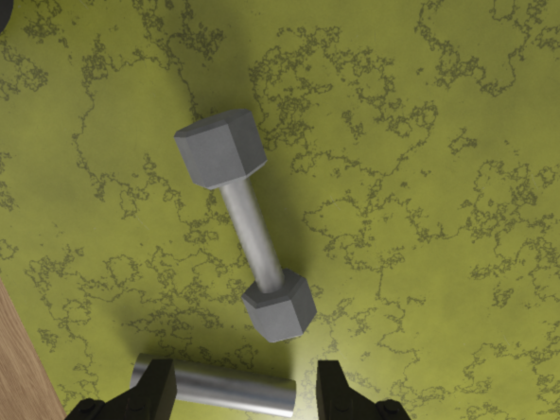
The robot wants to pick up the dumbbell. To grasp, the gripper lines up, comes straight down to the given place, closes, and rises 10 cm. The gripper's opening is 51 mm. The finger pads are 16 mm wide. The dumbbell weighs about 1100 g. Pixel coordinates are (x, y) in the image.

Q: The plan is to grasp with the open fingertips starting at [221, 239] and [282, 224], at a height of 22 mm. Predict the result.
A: It's held firmly, and lifts cleanly.
